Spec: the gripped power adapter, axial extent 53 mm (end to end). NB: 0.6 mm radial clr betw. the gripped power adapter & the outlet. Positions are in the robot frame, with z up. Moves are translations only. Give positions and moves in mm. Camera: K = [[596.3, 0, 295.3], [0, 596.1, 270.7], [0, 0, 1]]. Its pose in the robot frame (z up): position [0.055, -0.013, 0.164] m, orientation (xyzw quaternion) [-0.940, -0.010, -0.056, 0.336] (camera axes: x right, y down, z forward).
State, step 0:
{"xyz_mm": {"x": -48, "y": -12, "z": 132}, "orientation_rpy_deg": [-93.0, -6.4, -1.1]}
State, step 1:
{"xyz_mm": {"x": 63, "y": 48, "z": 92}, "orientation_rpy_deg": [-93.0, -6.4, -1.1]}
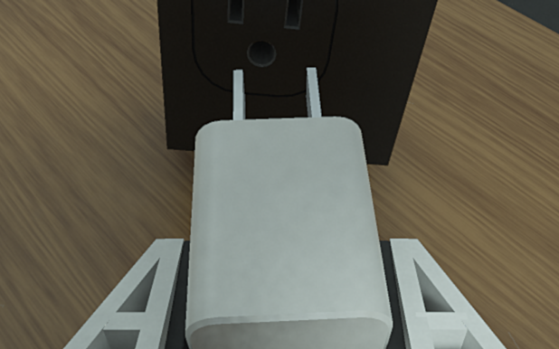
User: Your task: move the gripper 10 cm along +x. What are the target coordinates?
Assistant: {"x": 163, "y": 48, "z": 92}
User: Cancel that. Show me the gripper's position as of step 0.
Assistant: {"x": -48, "y": -12, "z": 132}
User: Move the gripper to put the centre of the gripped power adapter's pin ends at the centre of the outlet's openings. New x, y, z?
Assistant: {"x": 60, "y": 82, "z": 88}
